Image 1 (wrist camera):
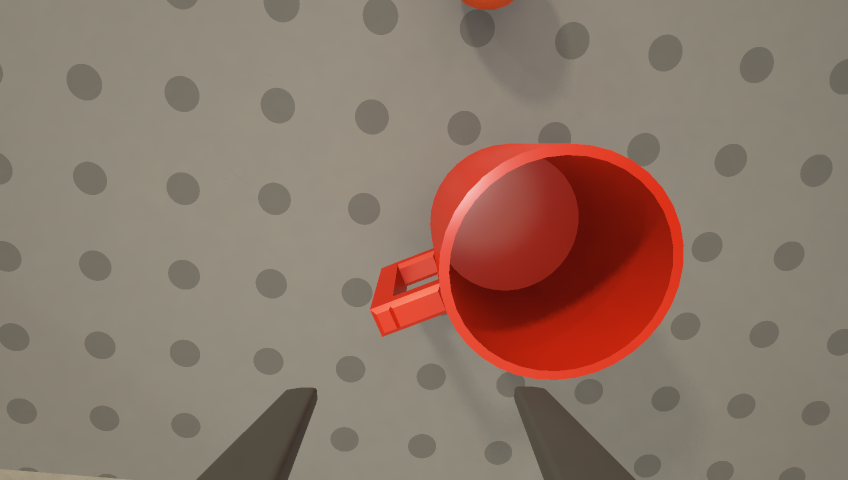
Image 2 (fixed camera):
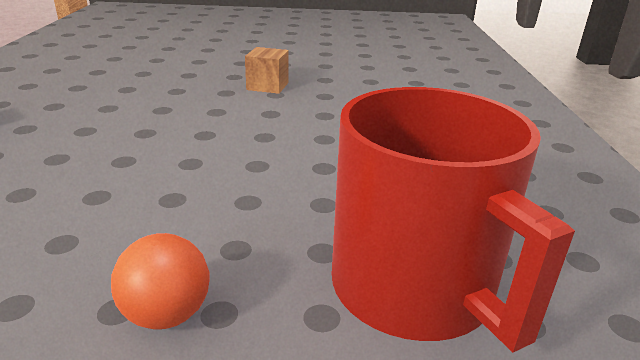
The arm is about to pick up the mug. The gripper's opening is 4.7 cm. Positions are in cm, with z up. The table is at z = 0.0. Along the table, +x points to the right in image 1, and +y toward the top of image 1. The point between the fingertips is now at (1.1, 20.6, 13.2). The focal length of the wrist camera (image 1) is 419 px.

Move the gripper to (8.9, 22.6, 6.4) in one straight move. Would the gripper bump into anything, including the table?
Yes.

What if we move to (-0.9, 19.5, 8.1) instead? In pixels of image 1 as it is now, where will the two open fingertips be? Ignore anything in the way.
(297, 340) and (427, 340)

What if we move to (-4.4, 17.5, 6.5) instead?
(226, 367) and (341, 367)
